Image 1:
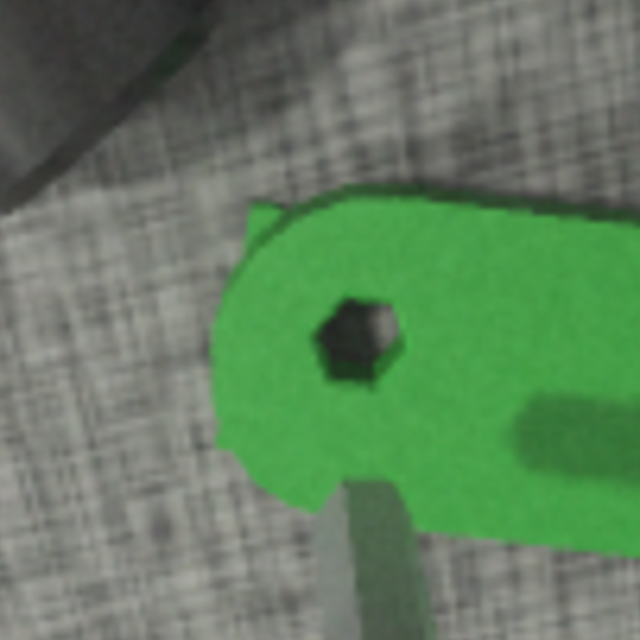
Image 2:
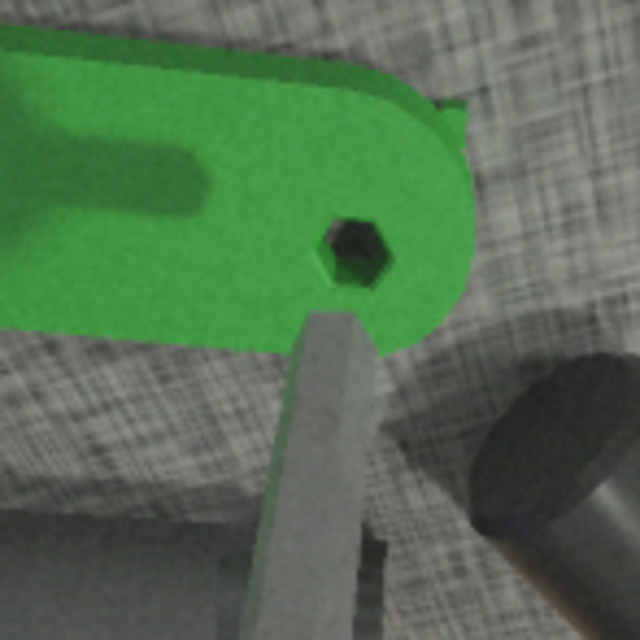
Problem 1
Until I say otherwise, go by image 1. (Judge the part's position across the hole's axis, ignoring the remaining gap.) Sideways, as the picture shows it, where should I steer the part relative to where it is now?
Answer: Further right

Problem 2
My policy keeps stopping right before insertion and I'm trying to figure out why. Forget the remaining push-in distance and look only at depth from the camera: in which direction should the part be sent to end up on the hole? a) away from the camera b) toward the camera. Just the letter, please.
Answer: b
